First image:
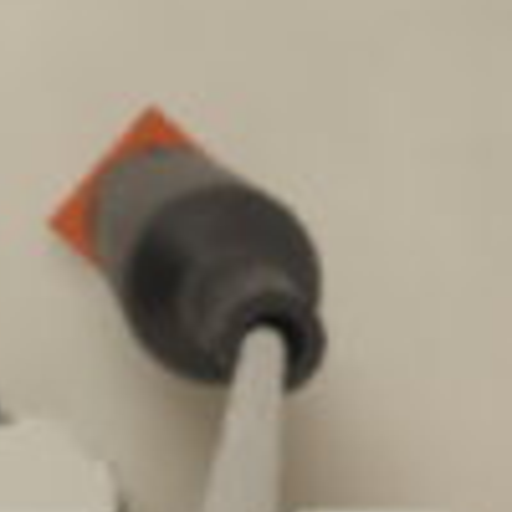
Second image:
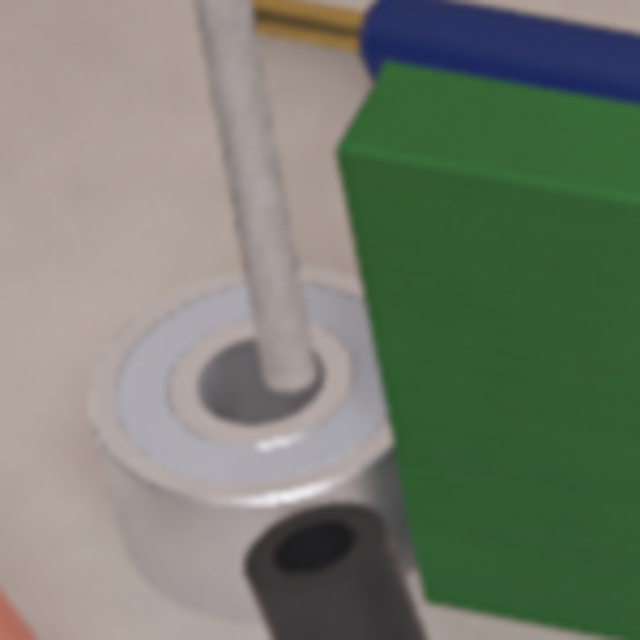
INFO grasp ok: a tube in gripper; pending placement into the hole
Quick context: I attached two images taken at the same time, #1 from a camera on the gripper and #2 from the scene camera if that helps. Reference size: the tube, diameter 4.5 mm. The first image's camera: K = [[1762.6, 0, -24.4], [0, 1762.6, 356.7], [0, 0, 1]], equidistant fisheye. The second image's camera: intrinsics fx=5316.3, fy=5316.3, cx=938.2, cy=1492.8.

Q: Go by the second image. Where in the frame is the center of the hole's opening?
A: (314, 547)

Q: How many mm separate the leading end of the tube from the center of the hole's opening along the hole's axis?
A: 19.0 mm

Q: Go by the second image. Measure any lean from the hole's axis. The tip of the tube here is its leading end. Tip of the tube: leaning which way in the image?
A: Left

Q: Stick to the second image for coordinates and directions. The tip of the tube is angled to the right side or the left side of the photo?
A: It is angled to the left side.

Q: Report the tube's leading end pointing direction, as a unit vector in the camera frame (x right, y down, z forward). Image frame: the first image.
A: [0.18, -0.12, 0.98]

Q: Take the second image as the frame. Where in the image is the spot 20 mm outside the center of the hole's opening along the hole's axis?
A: (240, 356)

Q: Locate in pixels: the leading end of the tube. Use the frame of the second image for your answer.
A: (290, 374)

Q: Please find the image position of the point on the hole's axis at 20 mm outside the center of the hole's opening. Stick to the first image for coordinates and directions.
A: (304, 376)

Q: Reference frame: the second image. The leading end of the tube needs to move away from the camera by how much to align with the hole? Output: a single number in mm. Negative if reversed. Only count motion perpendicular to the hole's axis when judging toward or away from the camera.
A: 4.0

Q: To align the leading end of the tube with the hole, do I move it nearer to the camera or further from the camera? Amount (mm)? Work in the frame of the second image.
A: further, 4.0 mm

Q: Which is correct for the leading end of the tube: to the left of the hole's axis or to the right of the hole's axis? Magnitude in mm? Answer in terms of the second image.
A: right, 3.4 mm

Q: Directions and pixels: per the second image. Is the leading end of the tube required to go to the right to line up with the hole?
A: no

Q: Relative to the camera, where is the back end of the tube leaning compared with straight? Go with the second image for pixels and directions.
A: Toward the camera

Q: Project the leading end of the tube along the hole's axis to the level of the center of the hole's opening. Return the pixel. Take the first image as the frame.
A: (238, 320)

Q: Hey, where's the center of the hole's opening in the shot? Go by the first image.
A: (274, 343)

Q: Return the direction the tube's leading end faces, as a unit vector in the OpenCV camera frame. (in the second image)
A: [0.06, 0.65, 0.76]

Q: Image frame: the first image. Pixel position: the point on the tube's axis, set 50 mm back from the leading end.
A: (252, 424)

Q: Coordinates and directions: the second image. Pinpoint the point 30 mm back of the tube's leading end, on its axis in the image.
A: (234, 70)

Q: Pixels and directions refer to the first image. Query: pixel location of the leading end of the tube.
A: (263, 350)

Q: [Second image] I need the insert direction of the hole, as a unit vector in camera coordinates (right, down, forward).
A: [0.23, 0.68, 0.69]

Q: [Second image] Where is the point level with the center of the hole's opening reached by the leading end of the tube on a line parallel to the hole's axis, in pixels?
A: (359, 557)
